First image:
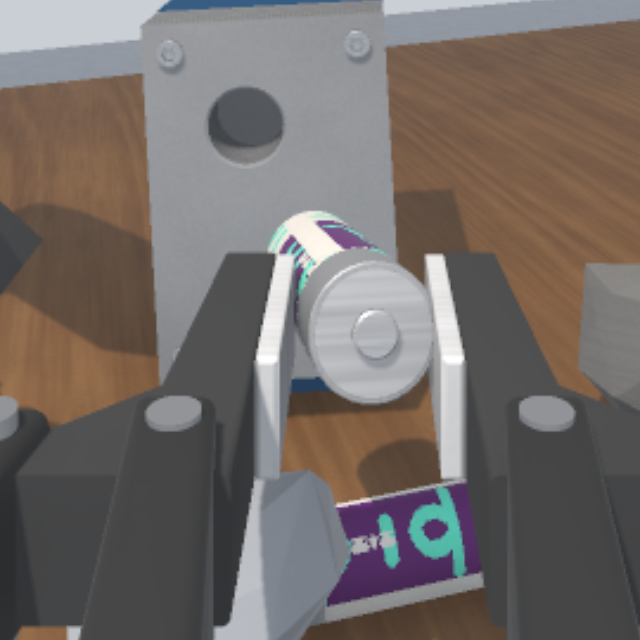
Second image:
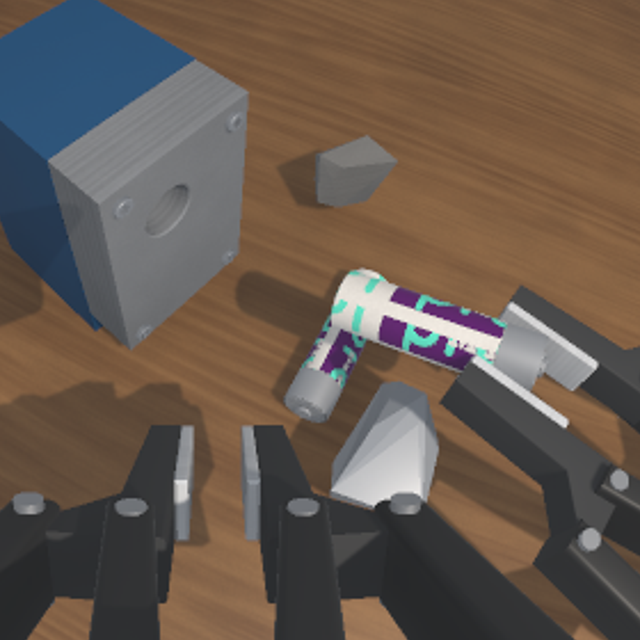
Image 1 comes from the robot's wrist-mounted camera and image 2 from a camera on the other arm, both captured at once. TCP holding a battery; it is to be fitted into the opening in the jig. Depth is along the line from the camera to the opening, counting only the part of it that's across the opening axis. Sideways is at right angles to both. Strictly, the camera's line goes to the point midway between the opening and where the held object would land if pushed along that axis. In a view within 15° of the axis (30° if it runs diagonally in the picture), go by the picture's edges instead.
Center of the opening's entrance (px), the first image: (245, 127)
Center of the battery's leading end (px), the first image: (312, 259)
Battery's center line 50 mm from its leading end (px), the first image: (374, 332)
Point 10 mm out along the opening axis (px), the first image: (239, 141)
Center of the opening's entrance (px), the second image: (169, 211)
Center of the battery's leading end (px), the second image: (342, 298)
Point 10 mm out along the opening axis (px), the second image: (198, 234)
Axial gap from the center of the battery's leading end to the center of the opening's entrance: 43.9 mm
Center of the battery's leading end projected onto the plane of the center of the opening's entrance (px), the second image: (210, 200)
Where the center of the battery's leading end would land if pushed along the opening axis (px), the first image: (322, 170)

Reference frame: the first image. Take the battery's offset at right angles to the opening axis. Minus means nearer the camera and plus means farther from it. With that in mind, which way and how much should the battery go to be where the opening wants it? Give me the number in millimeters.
-4.5 mm

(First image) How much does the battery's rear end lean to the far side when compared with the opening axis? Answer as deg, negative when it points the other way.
-15

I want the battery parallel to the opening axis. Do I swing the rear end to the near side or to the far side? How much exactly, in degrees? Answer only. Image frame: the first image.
Far side, 15°

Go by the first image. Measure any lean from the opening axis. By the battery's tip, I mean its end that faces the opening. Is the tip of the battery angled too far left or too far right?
Too far left

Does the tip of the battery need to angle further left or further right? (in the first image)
Further right
